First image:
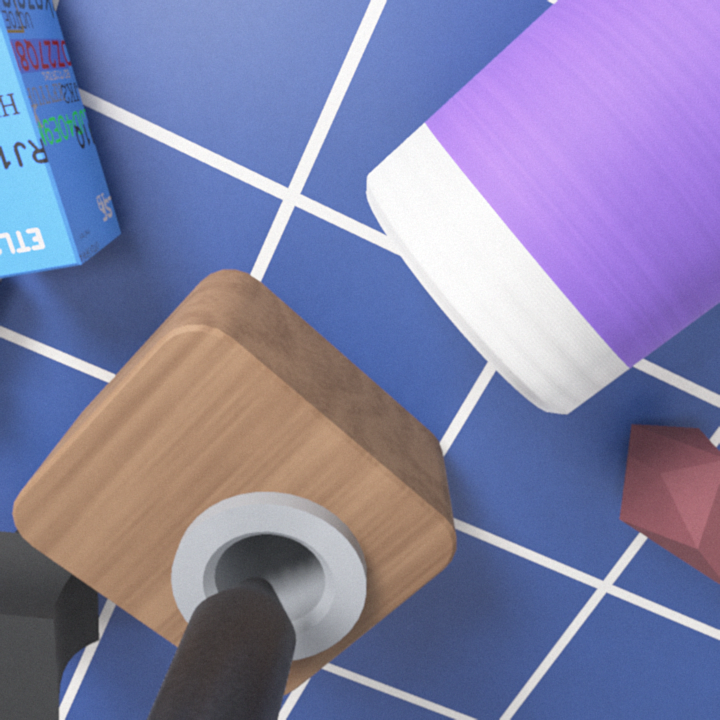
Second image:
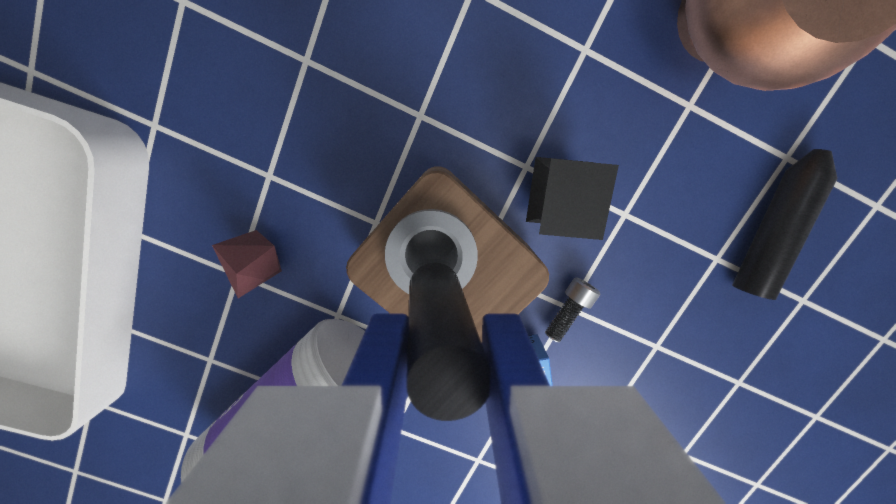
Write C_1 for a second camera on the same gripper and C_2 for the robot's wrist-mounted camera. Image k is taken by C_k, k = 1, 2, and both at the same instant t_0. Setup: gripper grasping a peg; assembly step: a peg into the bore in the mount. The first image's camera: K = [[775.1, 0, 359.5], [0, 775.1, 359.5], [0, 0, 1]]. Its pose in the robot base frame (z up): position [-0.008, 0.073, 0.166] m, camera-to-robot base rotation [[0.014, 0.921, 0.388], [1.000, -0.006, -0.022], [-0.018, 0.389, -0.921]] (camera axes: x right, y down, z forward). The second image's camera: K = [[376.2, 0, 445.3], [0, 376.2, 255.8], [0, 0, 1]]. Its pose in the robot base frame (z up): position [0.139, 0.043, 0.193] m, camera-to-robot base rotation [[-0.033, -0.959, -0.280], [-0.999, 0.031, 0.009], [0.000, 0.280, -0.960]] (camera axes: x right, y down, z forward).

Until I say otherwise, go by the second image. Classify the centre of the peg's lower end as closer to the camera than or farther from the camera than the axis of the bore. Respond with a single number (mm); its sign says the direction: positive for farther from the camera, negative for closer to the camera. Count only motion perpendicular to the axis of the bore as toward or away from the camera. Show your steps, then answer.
The second image: tip at (432, 277), bore at (431, 256)
The first image: tip at (257, 590), bore at (268, 586)
Let g be the gap along the axis, d the offset away from the second image's camera, and s the offset to the right in the second image
s ≈ 1.6 mm
In the second image it looks 8.0 mm out along the axis: 0.28 g + 0.96 d - 0.02 s = 8.0
In the first image it looks 1.1 mm out along the axis: 0.64 g - 0.77 d + 0.05 s = 1.1
Solving: g = 8.6 mm, d = 5.8 mm
Final answer: 5.8

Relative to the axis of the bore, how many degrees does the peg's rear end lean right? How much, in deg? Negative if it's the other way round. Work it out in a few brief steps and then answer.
Tip at (432, 277)
50 mm back along its center line: (442, 334)
If it were straight, that would be at (427, 337)
The difference has a component of 14.8 px right
At about 3.61 px/mm, that's 14.8 / 3.61 = 4.1 mm
Its rear end leans asin(4.1 / 50) = 5° that way, so its tip points left
Final answer: 5

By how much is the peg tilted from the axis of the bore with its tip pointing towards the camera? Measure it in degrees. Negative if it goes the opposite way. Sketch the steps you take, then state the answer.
If it were straight, the peg would be seen about 20° from end-on
It's seen about 19° from end-on
Its rear end leans 20 - 19 = 1° closer to the camera, so its tip points farther from the camera
Final answer: -1

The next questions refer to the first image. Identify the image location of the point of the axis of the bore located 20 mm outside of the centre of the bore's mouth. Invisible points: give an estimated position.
(254, 661)

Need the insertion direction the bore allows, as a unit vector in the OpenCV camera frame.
[0.02, -0.39, 0.92]

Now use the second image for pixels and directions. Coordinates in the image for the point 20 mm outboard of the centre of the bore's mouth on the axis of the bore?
(429, 272)

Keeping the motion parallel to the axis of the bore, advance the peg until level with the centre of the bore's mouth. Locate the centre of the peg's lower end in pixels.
(433, 270)

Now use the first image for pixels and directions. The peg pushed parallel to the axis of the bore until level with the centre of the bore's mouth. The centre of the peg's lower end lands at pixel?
(263, 562)
